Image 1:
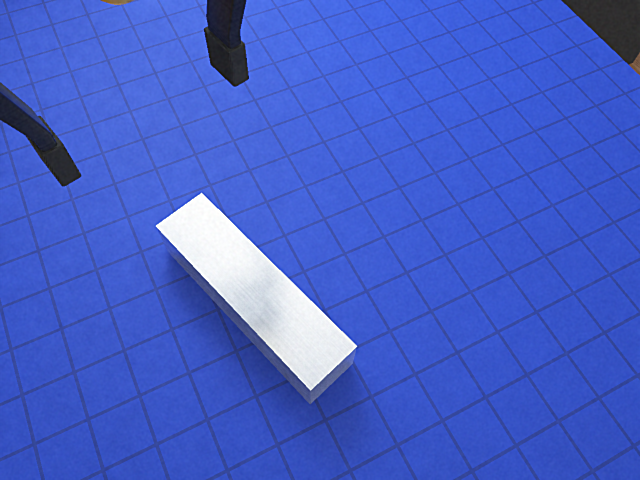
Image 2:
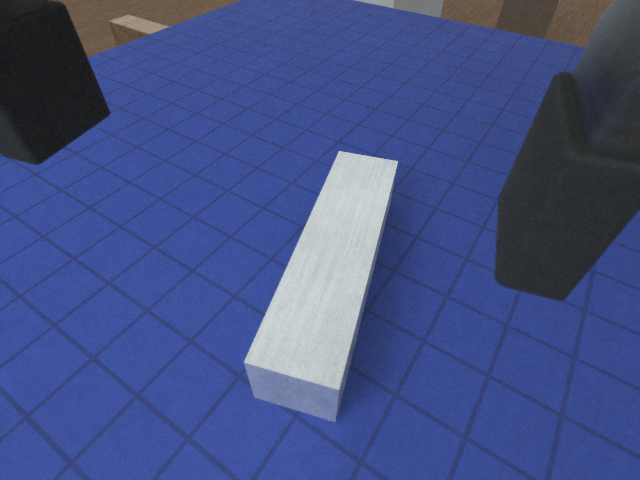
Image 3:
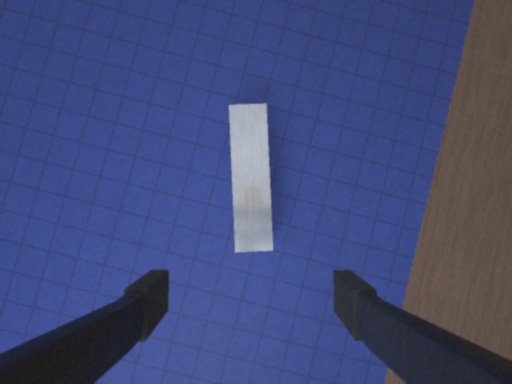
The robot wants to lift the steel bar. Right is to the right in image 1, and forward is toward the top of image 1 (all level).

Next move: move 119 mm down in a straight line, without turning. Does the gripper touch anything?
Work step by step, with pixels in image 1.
Path of the gripper's tip: [150, 116] to [194, 241]
Height above the table: 110 mm to -10 mm
After 110 mm, a finger hits the table at [144, 282].
Answer: Yes.
